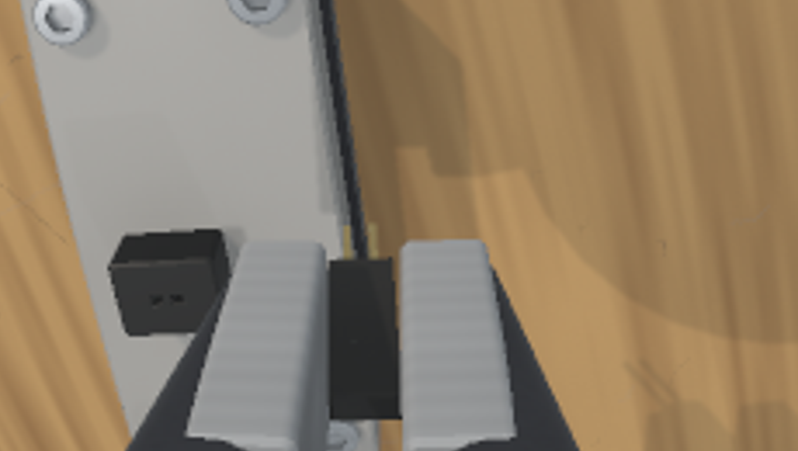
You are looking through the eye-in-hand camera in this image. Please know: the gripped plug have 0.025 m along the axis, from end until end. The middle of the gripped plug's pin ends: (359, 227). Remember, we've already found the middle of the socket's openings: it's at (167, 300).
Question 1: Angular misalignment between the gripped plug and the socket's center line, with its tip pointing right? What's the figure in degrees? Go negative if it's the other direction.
-5
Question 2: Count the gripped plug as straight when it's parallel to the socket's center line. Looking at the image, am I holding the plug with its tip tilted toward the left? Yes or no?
Yes
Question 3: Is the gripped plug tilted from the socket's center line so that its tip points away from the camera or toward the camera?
toward
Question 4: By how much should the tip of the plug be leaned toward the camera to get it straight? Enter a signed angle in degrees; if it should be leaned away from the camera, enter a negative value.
-9°
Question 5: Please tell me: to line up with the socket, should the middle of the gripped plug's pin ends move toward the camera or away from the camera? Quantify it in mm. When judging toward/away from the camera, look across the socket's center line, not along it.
away, 20 mm
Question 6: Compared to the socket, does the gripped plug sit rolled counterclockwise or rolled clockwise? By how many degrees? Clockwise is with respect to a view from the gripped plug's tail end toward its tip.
Hard to tell from this view: probably between 28 deg clockwise and 8 deg counterclockwise. I'd look again from closer, or from another side.
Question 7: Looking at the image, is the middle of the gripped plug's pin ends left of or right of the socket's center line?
right
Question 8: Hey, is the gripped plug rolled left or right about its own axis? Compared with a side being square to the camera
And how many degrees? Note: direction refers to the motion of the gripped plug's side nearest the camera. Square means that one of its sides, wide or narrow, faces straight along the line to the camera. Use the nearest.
Can't tell exactly from this view: somewhere between 24 deg left and 12 deg right. I'd look again from closer, or from another side.
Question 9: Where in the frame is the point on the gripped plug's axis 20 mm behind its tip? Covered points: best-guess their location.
(364, 368)
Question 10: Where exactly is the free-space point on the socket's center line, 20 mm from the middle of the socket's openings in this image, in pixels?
(130, 401)
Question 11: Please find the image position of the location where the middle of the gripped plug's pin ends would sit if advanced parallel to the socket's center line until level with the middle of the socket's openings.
(361, 187)
